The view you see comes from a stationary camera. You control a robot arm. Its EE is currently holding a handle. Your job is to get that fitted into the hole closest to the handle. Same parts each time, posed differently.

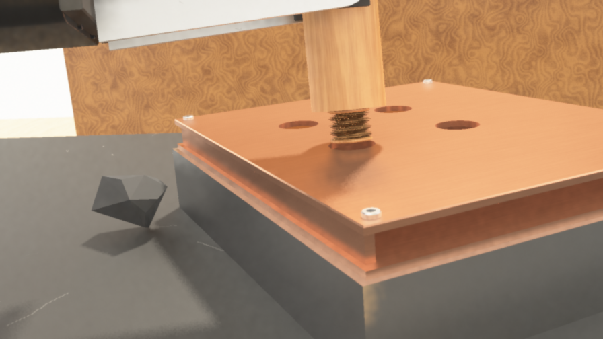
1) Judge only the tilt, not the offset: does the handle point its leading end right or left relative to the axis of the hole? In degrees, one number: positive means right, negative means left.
2

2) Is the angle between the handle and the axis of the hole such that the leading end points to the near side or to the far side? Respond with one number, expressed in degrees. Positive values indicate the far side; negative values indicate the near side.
-9

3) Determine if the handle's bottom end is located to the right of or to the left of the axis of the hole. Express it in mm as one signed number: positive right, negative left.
0.0

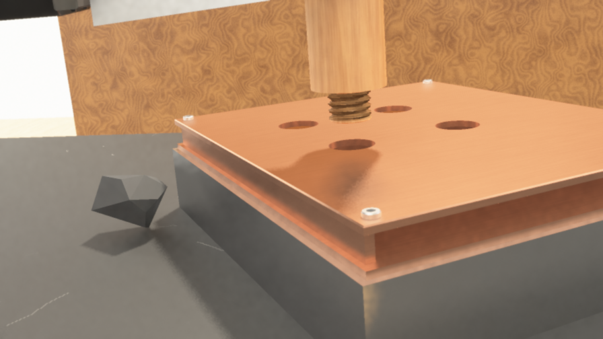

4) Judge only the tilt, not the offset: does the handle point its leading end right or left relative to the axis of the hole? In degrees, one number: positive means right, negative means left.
0

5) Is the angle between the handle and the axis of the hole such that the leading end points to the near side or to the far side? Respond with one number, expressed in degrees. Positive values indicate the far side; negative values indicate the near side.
0

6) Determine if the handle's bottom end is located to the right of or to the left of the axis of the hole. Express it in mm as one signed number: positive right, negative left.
0.0

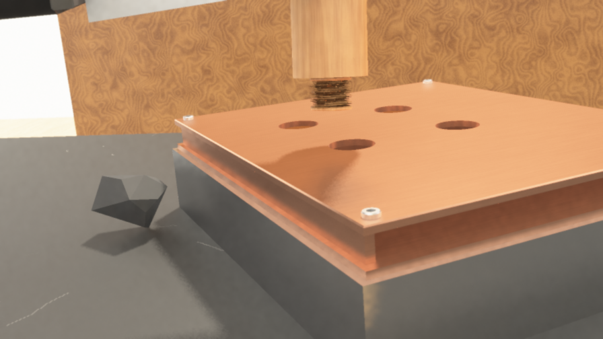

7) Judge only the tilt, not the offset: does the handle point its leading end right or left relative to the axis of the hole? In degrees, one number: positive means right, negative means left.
-2

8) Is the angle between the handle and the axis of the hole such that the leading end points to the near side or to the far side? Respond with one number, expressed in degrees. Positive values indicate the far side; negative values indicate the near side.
-7

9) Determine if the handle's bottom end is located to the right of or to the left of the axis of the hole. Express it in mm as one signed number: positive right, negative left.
-6.8

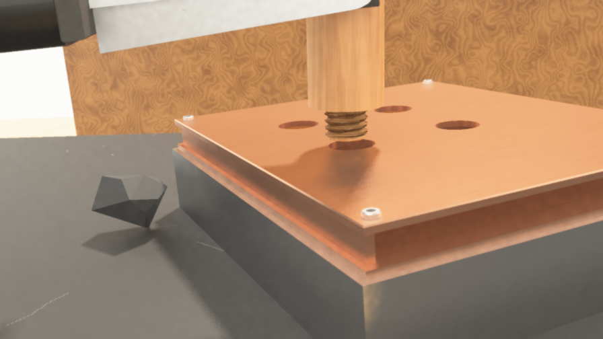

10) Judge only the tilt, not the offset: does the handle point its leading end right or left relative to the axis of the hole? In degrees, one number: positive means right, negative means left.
-3

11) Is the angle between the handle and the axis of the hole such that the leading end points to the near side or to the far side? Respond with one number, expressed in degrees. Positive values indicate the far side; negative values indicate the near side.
1

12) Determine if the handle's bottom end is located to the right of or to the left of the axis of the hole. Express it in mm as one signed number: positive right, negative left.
-1.9

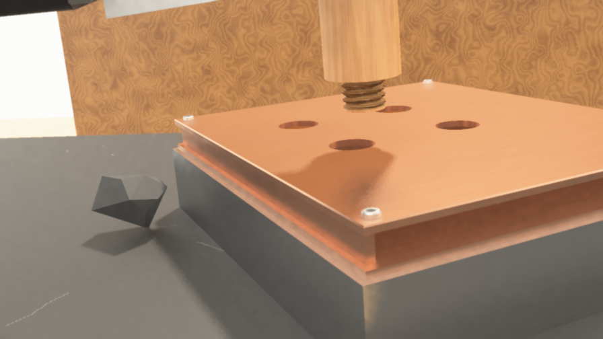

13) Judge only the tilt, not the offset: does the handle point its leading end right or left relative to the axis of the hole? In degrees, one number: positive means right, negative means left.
1

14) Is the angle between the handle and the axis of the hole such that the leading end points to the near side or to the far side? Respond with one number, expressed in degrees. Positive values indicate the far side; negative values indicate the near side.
1

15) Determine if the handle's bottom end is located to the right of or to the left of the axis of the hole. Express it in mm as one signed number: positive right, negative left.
5.4

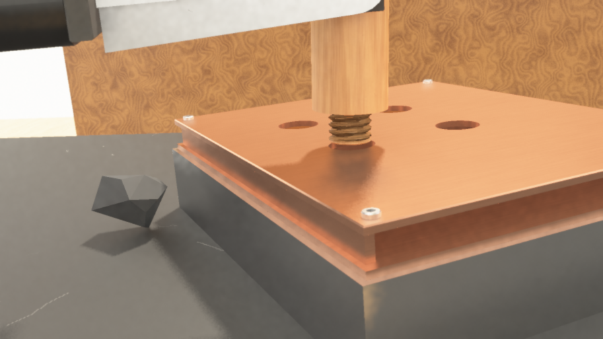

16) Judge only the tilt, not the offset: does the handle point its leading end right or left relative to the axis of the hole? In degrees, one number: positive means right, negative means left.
-3

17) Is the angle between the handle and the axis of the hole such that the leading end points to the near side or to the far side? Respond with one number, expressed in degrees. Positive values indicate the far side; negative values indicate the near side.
-1

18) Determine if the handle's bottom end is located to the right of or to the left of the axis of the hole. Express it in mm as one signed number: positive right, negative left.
-0.5

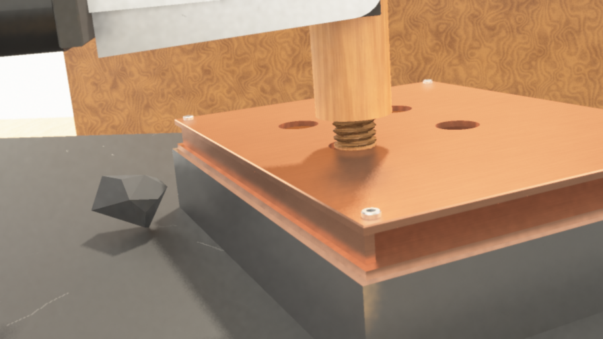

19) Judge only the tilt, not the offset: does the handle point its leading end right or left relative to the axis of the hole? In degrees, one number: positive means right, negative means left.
0

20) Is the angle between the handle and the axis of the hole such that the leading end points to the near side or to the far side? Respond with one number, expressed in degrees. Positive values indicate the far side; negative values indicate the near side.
0

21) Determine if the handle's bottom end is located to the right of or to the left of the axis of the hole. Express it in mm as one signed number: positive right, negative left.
1.3

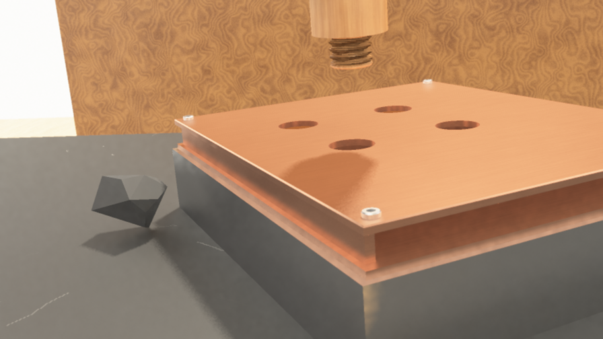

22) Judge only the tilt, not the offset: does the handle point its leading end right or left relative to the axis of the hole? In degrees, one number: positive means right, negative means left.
0

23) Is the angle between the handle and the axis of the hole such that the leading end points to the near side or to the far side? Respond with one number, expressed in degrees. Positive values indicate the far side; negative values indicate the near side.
3

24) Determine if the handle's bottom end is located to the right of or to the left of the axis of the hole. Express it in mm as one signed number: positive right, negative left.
1.5
